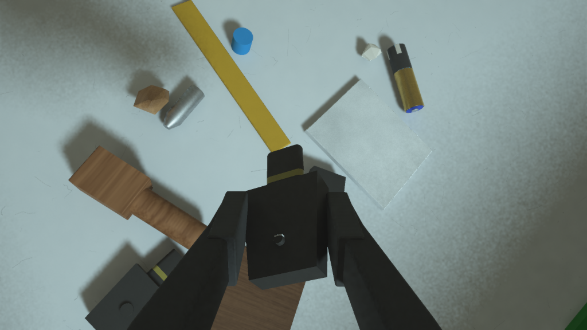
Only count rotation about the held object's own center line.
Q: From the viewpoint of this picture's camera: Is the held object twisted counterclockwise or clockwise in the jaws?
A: Counterclockwise
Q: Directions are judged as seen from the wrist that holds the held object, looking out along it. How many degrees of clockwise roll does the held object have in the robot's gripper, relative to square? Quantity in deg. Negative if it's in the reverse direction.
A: -24.7
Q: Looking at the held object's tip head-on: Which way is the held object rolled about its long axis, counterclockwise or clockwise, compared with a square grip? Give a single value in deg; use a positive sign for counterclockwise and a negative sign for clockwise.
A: -24.7
